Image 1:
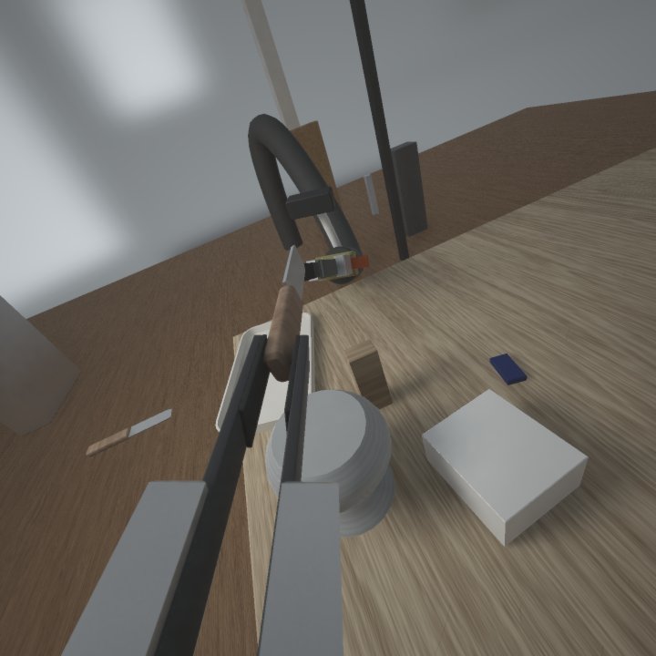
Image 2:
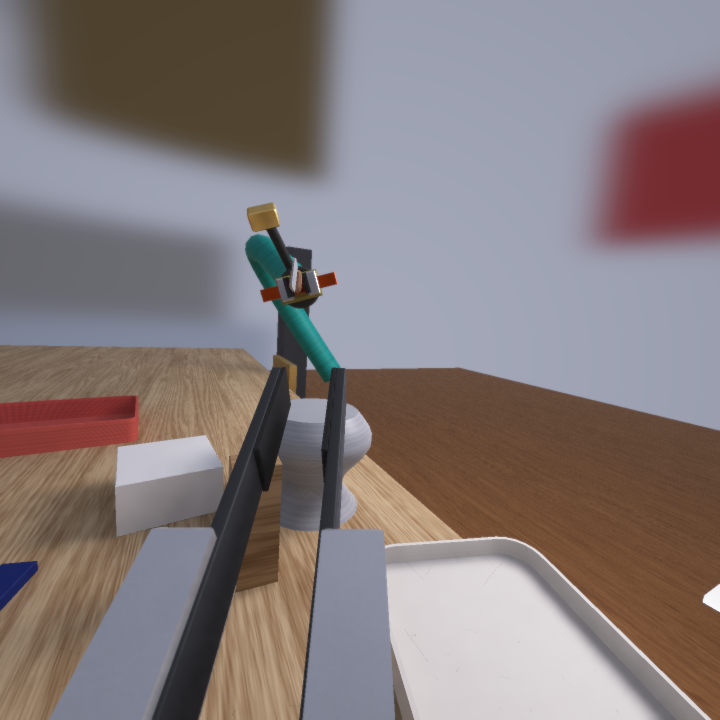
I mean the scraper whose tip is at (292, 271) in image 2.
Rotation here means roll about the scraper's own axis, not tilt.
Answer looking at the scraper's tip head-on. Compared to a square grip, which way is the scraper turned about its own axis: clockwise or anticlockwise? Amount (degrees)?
Clockwise, 22°

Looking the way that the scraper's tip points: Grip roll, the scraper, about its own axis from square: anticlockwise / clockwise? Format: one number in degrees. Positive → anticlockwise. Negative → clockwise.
22

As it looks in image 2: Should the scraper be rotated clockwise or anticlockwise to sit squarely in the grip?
Anticlockwise

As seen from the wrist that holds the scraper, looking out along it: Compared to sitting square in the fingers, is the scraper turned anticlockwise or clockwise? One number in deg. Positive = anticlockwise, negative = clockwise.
22
